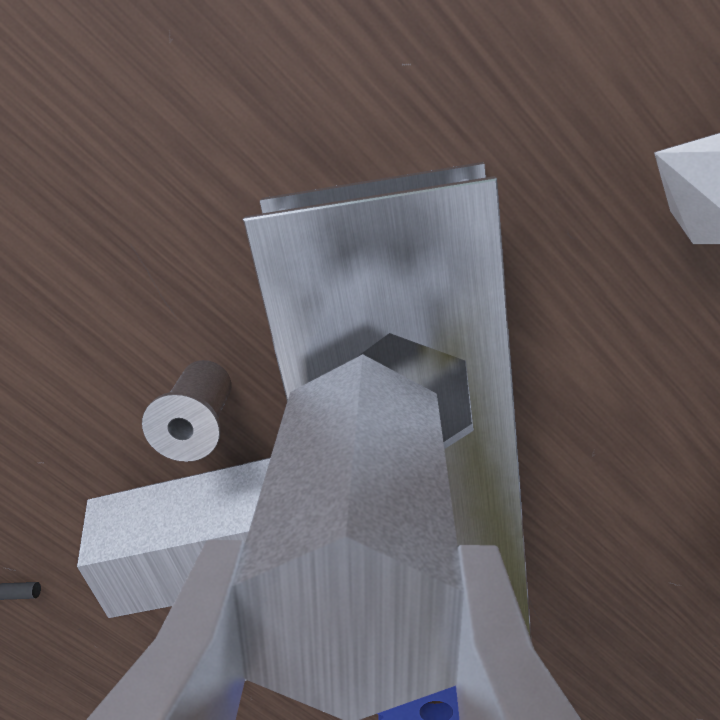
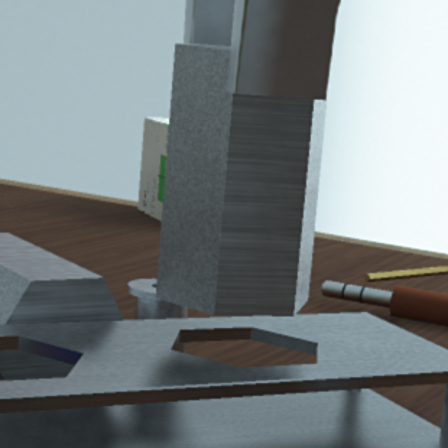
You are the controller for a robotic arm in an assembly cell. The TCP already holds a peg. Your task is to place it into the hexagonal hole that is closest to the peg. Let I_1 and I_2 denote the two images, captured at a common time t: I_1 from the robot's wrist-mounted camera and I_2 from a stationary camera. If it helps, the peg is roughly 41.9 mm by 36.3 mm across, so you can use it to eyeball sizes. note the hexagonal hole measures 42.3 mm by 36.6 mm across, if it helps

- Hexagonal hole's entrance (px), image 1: (401, 405)
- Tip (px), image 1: (363, 429)
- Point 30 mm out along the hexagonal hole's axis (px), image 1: (402, 470)
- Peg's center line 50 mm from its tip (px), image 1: (353, 571)
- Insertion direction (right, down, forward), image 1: [0.04, -0.43, 0.90]
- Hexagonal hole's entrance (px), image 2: (246, 346)
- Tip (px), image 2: (233, 299)
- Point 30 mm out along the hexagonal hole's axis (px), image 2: (256, 231)
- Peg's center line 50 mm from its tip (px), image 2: (249, 109)
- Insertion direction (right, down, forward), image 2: [-0.09, 0.98, 0.16]
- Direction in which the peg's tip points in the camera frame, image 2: [-0.09, 0.98, 0.16]
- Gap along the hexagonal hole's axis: 10.1 mm
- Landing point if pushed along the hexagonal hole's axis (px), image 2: (230, 336)
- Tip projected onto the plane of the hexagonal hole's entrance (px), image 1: (364, 409)
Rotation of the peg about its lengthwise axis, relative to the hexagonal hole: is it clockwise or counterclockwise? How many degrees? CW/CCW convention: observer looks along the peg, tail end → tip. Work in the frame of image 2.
Clockwise, 8.9°
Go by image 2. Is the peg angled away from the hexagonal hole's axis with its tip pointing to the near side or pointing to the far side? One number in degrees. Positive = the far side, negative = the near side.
0.0
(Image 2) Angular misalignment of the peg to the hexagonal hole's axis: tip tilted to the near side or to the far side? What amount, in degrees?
0.0°
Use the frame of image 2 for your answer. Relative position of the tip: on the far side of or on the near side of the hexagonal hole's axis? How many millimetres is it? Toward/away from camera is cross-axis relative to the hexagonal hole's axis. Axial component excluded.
Far side, 8.7 mm
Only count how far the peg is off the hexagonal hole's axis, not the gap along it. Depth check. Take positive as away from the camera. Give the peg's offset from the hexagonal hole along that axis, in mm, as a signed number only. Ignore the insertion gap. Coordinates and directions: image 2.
+8.7
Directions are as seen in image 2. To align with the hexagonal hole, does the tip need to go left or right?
Right
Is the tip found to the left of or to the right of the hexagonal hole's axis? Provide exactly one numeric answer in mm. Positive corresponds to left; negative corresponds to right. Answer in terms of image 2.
4.4
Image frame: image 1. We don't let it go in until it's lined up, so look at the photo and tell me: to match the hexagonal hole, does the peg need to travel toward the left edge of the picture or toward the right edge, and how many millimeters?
Toward the right edge, 9.6 mm
